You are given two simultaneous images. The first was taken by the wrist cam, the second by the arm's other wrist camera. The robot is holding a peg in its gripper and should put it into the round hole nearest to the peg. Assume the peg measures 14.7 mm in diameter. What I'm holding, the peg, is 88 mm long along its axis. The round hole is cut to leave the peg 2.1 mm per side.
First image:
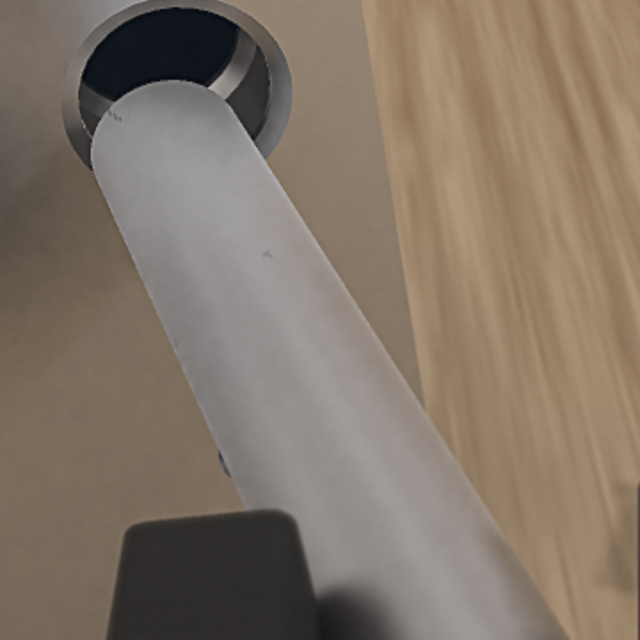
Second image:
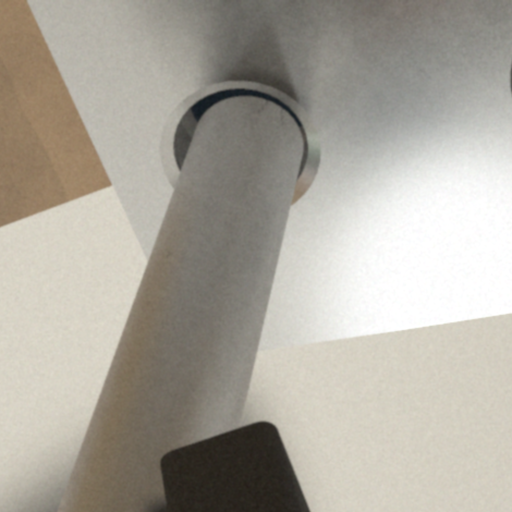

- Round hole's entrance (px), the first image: [180, 103]
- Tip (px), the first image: [168, 149]
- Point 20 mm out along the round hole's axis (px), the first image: [223, 213]
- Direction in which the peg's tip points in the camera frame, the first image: [-0.43, -0.58, 0.69]
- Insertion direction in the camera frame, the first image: [-0.36, -0.61, 0.71]
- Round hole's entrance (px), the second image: [238, 155]
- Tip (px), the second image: [248, 145]
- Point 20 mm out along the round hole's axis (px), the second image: [223, 243]
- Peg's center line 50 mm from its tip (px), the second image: [164, 427]
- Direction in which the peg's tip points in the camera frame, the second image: [0.25, -0.74, 0.63]
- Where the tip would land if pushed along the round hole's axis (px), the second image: [250, 133]
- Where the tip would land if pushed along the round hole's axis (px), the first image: [162, 134]
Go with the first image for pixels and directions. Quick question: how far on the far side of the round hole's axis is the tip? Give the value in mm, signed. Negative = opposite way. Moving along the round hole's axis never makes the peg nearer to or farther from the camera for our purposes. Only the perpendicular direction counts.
2.7
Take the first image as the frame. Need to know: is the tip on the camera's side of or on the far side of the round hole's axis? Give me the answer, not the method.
Far side
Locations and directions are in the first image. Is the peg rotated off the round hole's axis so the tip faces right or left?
Left
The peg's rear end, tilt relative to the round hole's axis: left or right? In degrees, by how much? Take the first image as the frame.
Right, 5°
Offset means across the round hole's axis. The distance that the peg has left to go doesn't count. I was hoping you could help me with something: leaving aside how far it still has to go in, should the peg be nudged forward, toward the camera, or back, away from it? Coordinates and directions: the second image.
back
